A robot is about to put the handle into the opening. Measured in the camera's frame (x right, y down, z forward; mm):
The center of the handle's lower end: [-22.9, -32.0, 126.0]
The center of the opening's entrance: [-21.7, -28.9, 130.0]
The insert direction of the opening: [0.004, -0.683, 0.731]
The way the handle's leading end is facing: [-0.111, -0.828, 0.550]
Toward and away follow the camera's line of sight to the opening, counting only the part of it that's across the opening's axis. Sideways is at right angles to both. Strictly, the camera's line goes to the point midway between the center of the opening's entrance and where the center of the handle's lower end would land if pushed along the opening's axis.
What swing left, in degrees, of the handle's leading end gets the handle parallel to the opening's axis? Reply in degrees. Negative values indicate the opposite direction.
-11
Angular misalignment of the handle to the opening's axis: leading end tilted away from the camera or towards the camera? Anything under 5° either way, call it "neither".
towards
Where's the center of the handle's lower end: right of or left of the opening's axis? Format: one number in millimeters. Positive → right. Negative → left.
-3
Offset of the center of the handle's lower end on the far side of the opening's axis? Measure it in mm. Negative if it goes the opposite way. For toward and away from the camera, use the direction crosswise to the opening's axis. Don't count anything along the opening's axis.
-4
